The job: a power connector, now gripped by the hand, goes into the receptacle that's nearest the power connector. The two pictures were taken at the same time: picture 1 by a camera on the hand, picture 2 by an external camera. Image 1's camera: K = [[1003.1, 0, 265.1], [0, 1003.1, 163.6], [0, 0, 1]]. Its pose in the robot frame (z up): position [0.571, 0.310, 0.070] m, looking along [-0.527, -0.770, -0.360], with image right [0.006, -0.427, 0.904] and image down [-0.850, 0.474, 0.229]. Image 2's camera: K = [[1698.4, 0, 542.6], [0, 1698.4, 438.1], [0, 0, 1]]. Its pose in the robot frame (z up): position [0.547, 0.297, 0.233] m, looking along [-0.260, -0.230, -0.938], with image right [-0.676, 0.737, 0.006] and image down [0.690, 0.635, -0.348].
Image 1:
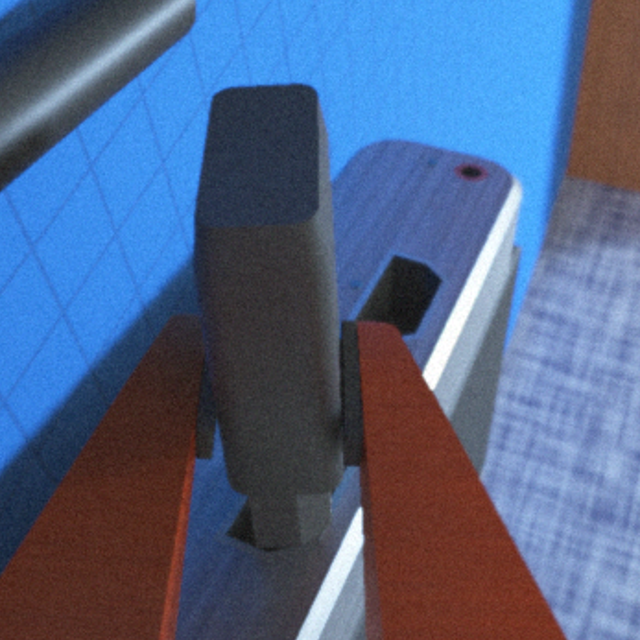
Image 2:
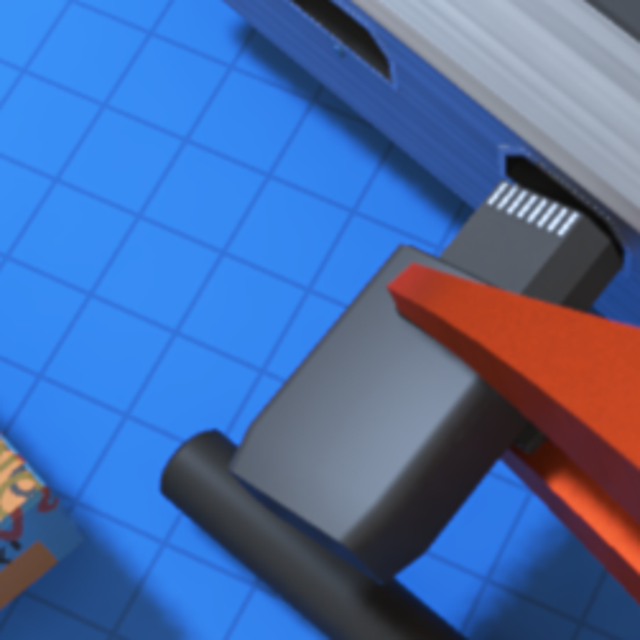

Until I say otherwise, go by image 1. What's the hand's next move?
Swing the power connector's back end 4.8° right and 4.0° farther from the camera, pivoting on its leading end. Turn it 23.0° clockwise, as seen from its back end. Then push it straight in.
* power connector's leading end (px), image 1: [295, 476]
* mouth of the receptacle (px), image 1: [295, 487]
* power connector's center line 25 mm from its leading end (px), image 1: [280, 338]
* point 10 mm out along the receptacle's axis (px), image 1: [297, 432]
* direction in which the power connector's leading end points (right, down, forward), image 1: [0.08, 0.81, 0.58]
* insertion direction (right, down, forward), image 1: [0.00, 0.85, 0.53]
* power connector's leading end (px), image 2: [554, 217]
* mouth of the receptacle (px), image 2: [564, 205]
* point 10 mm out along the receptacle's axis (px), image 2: [512, 257]
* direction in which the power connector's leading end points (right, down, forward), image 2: [0.60, -0.77, 0.23]
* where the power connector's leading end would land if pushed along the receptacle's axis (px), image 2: [565, 206]
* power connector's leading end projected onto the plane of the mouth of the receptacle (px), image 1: [295, 488]
